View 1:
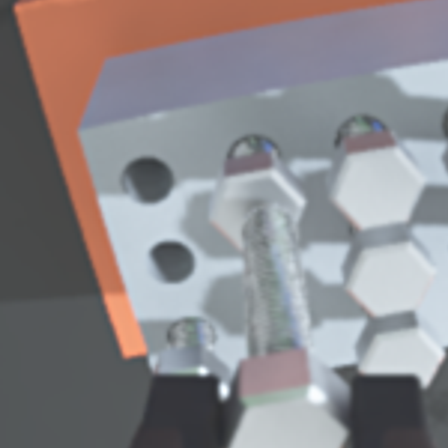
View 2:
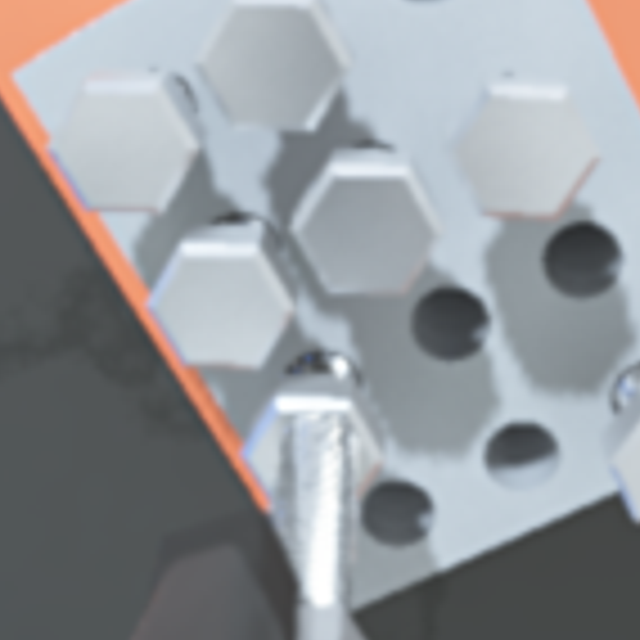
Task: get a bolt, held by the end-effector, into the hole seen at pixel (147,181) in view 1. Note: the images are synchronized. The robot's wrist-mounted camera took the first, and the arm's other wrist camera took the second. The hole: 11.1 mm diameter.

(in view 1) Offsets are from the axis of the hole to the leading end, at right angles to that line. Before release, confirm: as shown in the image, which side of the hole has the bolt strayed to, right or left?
Right
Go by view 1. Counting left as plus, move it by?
23.8 mm
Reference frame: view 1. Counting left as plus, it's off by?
-23.8 mm
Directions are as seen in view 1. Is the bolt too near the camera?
Yes
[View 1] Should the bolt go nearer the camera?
No
